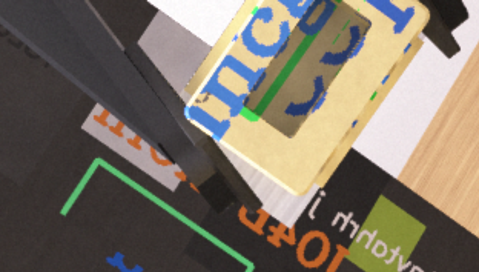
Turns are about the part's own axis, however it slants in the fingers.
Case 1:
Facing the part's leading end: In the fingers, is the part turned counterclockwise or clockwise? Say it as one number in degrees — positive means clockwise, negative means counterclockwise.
-17
